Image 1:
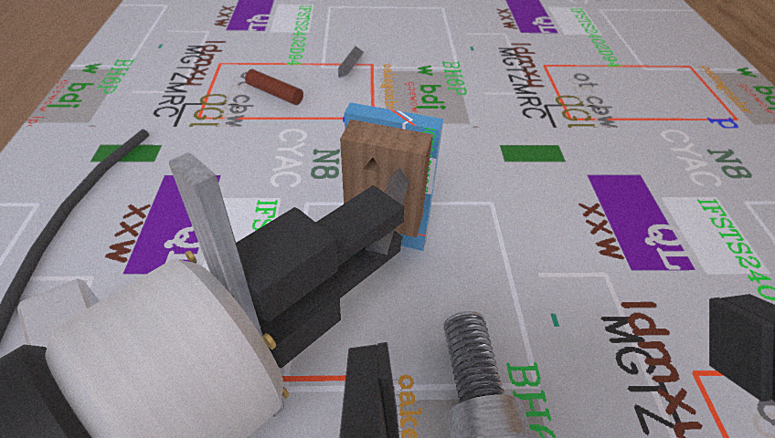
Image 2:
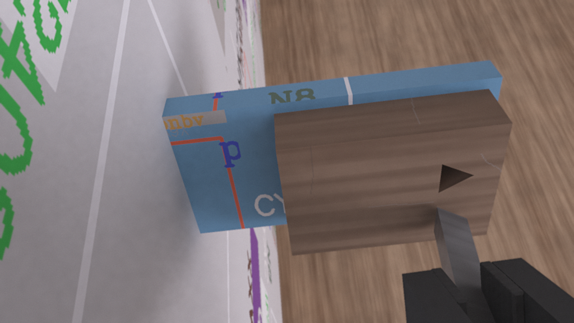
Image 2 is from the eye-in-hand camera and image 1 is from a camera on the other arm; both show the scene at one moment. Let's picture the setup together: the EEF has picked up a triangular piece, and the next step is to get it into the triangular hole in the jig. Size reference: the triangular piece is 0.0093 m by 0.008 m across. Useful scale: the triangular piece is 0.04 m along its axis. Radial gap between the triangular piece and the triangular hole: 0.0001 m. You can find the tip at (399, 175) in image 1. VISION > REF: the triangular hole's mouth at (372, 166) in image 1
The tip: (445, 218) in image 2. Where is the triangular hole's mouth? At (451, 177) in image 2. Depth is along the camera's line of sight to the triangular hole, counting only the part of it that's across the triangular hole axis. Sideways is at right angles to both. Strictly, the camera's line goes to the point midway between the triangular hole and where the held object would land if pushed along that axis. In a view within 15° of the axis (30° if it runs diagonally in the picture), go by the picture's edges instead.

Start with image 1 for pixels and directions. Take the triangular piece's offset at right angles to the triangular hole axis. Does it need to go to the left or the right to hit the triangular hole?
left

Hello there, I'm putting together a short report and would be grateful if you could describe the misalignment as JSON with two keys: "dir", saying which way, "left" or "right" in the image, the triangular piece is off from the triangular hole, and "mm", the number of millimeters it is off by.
{"dir": "right", "mm": 12.6}

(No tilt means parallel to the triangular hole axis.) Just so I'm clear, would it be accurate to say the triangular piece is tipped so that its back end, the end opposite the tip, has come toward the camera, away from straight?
No
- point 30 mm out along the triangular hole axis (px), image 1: (352, 213)
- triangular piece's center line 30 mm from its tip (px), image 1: (382, 229)
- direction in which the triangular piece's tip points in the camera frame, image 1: [0.26, -0.78, 0.56]
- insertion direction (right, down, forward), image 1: [0.27, -0.71, 0.65]
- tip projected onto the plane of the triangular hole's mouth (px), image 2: (443, 214)
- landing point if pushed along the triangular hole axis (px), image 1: (400, 173)

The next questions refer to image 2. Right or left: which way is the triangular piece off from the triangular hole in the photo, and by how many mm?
Left, 5.3 mm

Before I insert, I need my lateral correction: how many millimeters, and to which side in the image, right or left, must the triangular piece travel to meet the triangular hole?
5.3 mm, right
